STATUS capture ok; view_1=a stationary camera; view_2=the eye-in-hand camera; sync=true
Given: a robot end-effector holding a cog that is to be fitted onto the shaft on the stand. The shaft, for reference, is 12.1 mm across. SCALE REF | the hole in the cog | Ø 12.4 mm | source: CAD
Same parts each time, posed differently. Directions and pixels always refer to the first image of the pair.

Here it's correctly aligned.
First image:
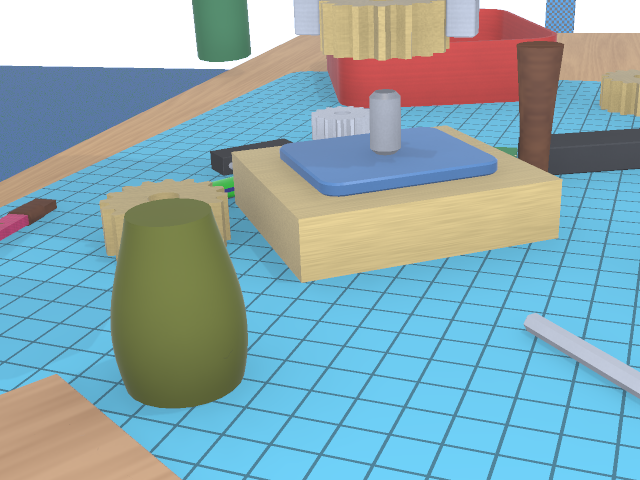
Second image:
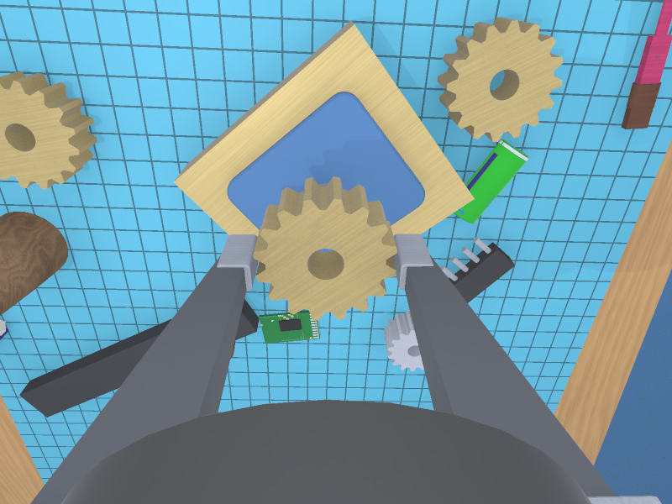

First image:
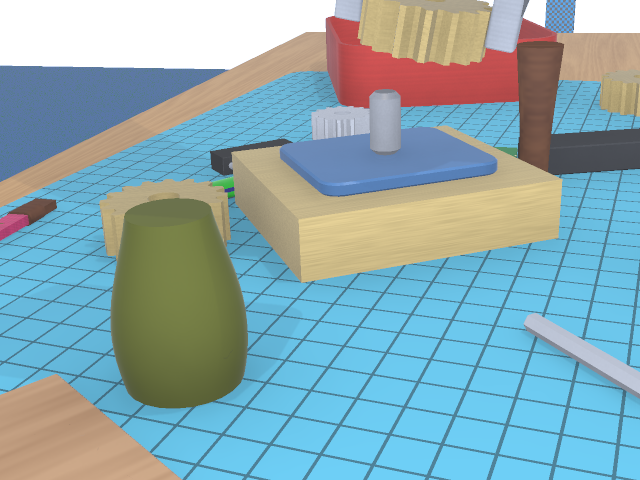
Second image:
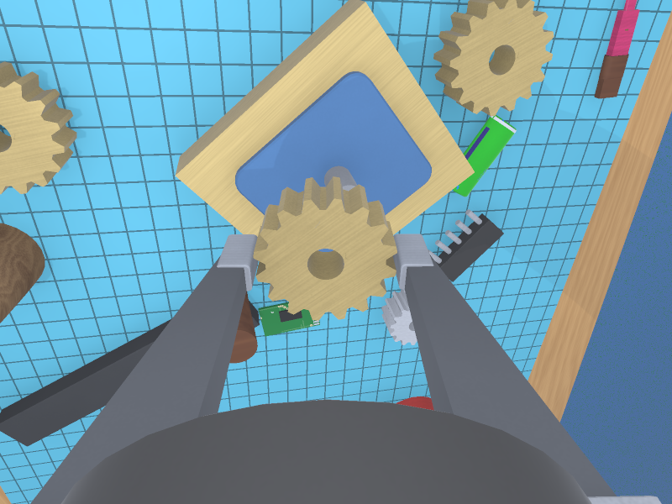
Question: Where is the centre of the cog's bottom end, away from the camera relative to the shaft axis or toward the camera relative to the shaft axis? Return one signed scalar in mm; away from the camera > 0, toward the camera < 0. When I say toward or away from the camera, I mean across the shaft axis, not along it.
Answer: 2.9
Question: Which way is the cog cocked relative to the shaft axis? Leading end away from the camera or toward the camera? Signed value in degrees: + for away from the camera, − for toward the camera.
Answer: 4
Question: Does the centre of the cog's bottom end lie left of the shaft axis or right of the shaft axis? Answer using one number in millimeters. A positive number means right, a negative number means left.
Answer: 13.6
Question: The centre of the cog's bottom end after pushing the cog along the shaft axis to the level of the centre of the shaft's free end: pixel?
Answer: [420, 89]

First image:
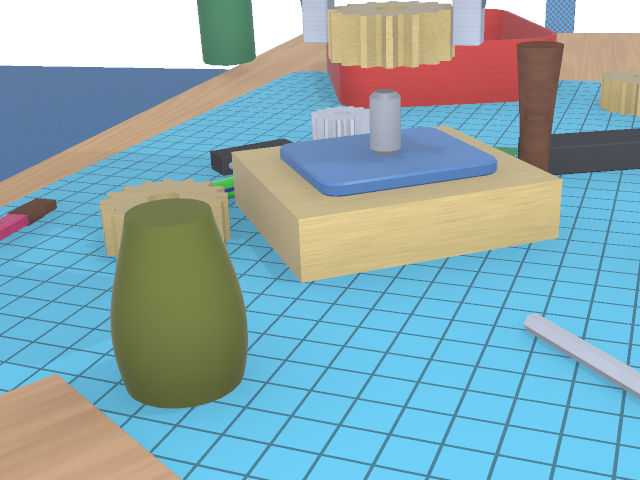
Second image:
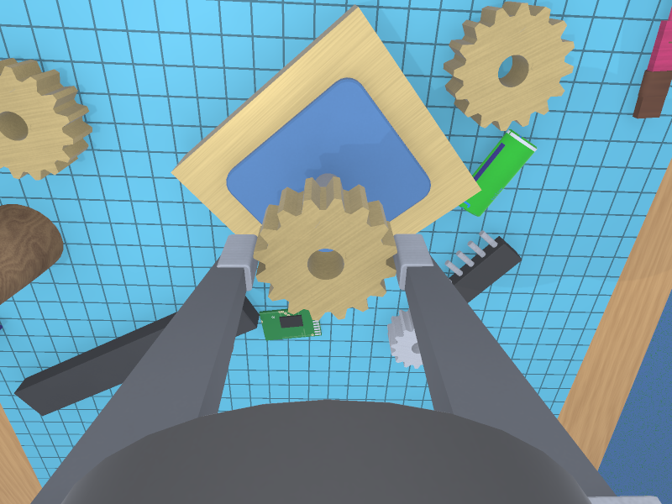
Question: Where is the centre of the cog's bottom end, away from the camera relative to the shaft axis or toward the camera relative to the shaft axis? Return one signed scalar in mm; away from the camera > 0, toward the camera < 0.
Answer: 5.5
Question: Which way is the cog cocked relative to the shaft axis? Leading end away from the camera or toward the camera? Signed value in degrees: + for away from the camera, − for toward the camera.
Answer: 0
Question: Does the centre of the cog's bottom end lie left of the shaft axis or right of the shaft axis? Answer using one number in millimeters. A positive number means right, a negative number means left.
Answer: 2.6
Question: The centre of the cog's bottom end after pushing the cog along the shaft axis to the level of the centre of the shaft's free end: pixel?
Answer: [391, 88]
